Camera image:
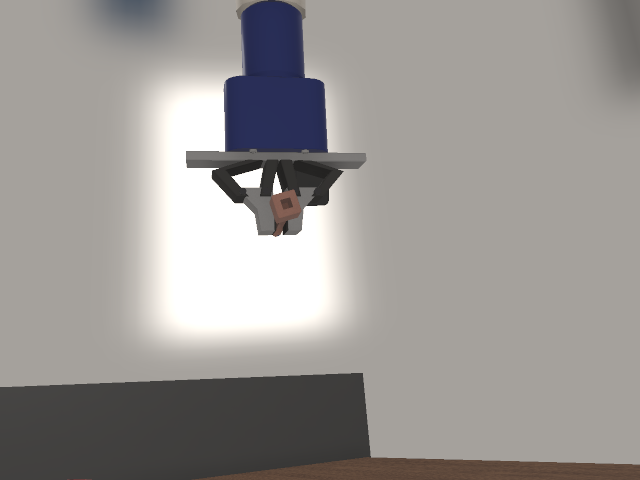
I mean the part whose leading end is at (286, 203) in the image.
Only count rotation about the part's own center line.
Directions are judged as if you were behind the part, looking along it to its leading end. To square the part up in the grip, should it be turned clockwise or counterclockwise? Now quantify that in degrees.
Counterclockwise, 16 deg

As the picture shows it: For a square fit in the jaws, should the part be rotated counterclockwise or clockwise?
Clockwise

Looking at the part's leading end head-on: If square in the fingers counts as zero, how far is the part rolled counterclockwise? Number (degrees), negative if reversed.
16
